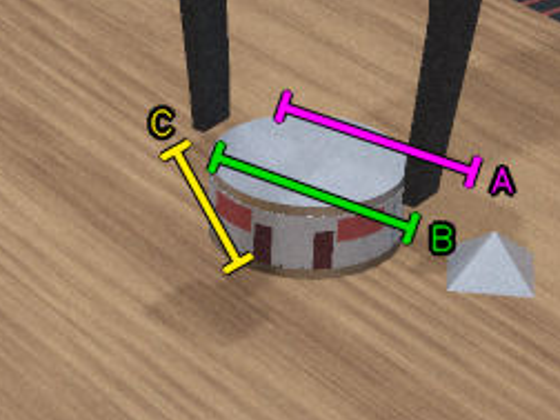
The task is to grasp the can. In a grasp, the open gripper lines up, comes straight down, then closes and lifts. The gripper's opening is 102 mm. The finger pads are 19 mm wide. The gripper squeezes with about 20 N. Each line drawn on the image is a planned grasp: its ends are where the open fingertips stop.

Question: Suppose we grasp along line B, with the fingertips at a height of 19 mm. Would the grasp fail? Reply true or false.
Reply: false
